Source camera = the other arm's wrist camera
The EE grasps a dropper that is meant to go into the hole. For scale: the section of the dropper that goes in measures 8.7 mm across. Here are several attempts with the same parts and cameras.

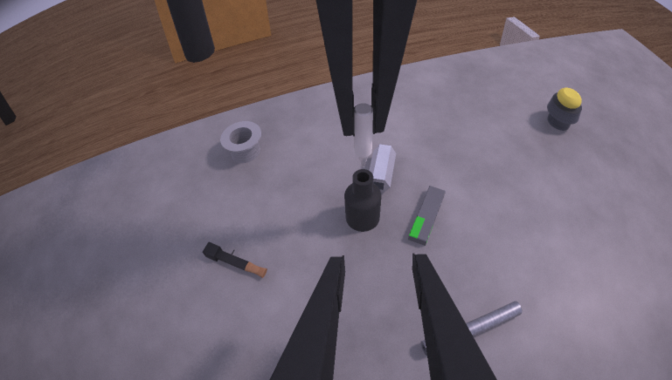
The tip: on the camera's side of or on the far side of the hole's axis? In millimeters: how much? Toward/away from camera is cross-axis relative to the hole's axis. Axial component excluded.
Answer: 0.0 mm

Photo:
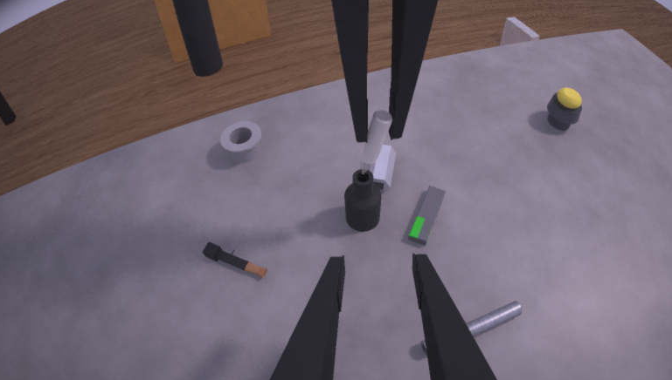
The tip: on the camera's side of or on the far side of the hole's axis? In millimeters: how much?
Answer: camera's side, 4.9 mm

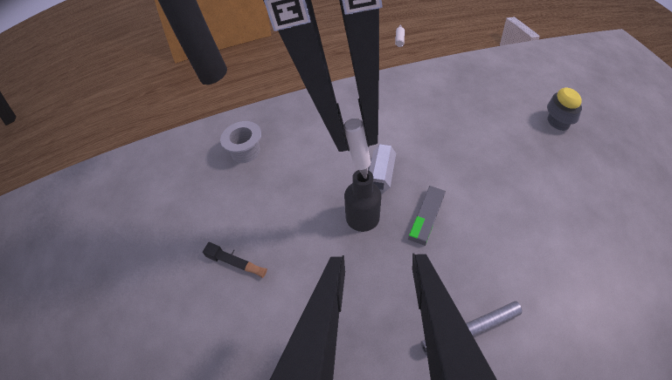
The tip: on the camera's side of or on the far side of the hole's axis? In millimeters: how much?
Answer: camera's side, 2.9 mm

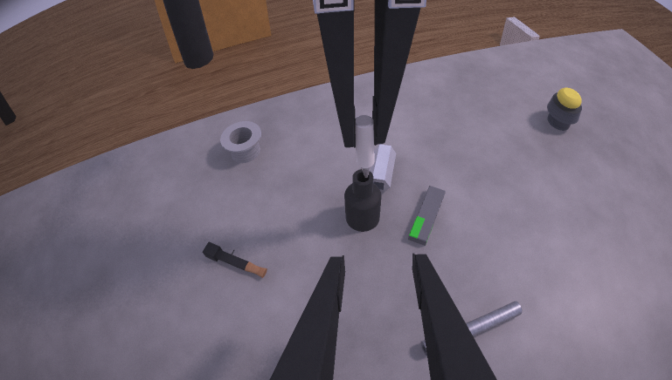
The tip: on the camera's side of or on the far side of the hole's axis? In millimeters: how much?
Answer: camera's side, 4.4 mm

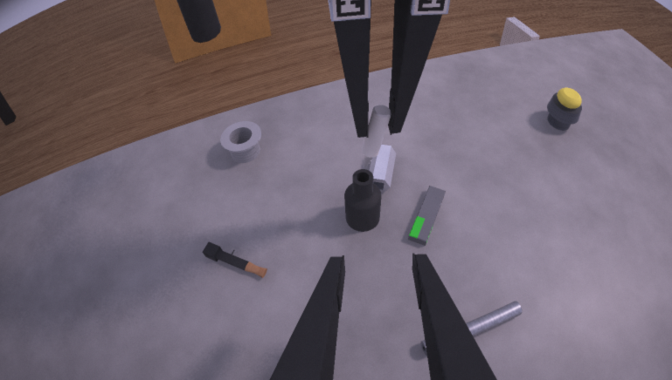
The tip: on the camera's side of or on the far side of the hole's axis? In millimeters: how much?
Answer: far side, 4.2 mm

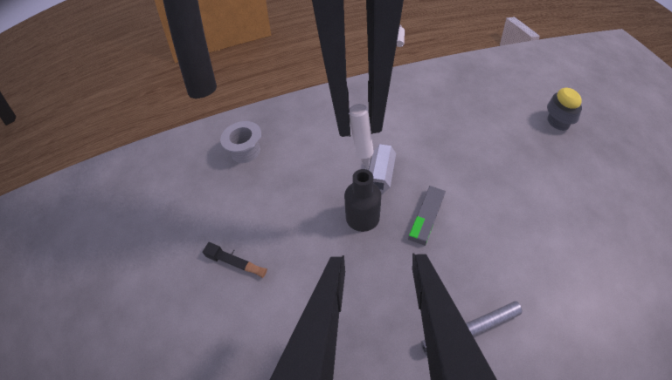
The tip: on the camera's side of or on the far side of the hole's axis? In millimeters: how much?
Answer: camera's side, 1.8 mm

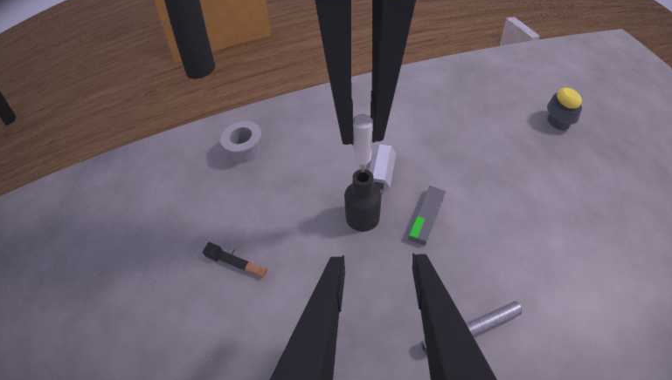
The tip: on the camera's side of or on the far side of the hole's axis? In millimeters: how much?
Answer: camera's side, 2.0 mm

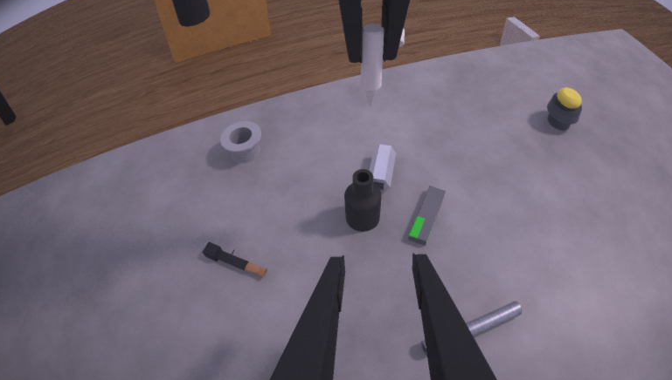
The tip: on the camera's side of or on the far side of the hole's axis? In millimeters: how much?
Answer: far side, 3.7 mm
